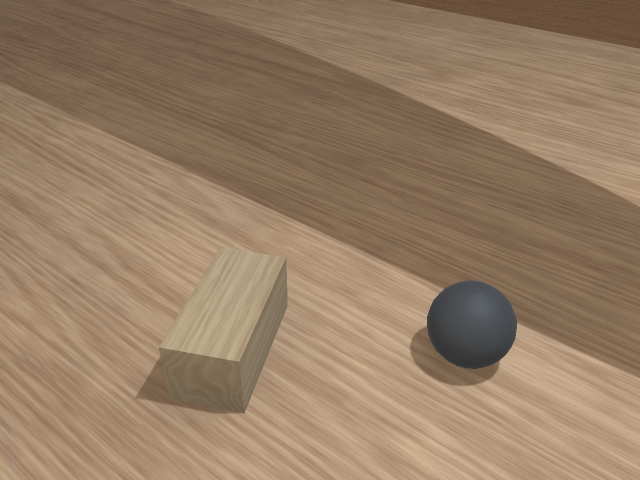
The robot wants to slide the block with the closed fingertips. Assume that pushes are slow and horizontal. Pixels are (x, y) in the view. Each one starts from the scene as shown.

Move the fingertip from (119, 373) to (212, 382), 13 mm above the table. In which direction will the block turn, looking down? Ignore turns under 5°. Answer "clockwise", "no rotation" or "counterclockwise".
counterclockwise

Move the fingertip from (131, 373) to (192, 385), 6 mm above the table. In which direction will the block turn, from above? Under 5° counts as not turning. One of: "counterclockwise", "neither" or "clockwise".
counterclockwise

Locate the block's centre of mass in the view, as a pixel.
(231, 323)

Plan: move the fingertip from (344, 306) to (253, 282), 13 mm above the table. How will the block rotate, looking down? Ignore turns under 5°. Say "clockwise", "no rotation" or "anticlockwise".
anticlockwise

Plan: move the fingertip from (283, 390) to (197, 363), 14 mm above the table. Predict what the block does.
It slides, and turns clockwise by about 30° (seen from above).

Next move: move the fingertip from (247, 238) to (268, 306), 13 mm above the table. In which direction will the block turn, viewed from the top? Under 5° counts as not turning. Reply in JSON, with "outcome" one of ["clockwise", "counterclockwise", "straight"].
{"outcome": "clockwise"}

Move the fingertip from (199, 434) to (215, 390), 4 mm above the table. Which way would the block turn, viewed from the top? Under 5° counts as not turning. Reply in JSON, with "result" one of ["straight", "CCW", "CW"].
{"result": "straight"}

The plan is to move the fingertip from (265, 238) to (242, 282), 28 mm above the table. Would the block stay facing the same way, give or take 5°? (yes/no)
yes

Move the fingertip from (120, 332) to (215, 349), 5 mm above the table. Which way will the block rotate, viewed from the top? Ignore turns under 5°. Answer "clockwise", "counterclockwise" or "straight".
counterclockwise

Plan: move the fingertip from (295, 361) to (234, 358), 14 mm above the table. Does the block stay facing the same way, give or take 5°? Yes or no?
No
